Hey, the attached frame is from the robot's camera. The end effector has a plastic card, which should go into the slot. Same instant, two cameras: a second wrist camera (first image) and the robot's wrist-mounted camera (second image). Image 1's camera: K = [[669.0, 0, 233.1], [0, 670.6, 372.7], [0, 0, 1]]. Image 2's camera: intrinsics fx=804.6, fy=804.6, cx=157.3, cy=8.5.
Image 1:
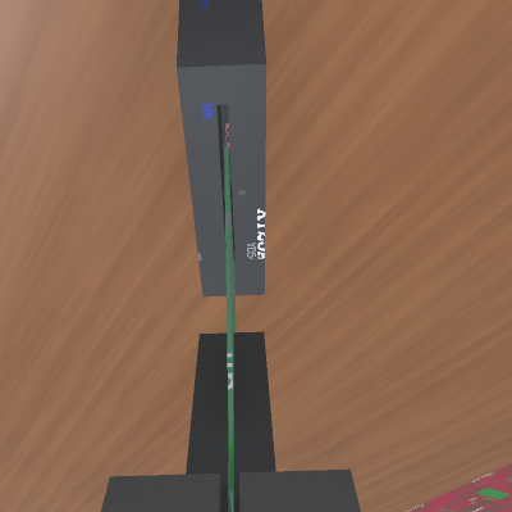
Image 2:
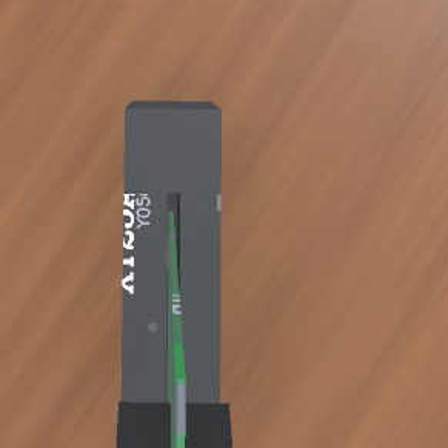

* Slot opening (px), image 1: (227, 192)
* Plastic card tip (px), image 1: (230, 227)
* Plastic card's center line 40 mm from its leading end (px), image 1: (232, 351)
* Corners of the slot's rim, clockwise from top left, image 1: (216, 104), (227, 104), (235, 259), (226, 260)
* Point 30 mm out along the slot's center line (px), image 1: (228, 275)
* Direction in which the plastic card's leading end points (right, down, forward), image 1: [-0.02, -0.85, 0.53]
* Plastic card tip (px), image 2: (169, 351)
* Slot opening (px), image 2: (172, 326)
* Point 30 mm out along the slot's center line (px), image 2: (174, 382)
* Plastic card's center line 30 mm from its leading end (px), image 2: (171, 419)
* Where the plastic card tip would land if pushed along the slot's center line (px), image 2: (169, 328)
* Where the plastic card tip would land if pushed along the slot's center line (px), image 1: (229, 191)
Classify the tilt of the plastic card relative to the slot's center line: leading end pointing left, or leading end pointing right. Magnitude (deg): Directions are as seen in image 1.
0 deg
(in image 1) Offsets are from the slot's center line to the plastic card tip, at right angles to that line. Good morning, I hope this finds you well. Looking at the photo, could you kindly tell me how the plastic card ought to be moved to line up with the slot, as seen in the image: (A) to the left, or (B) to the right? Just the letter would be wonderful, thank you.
A
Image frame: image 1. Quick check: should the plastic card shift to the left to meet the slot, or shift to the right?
It should shift to the left.
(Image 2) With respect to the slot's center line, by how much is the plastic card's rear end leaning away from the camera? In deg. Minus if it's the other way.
0
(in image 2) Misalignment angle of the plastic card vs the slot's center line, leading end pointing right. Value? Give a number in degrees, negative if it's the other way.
0
